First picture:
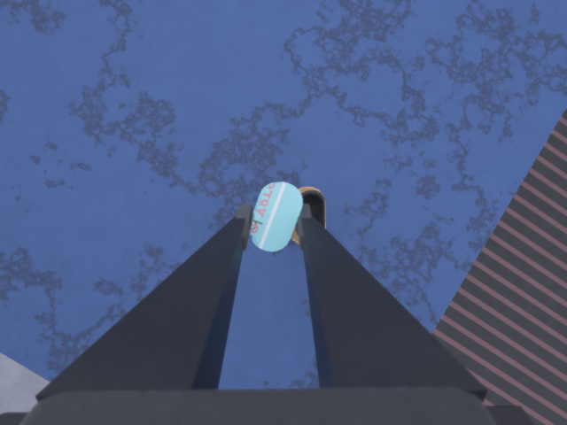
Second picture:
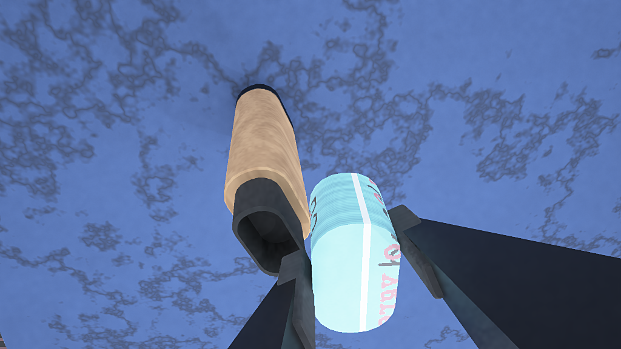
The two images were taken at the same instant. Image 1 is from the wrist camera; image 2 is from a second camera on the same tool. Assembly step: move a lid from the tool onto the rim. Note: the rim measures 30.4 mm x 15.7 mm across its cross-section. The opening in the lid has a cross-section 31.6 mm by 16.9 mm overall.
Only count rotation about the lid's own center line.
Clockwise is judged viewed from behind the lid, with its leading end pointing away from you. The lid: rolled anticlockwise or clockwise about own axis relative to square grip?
clockwise

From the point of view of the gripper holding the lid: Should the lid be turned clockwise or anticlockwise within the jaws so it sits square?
anticlockwise

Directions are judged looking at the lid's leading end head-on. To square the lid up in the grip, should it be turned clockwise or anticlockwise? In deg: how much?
clockwise, 21.2°

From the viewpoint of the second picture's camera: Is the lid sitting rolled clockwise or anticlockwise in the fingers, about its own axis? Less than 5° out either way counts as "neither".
clockwise
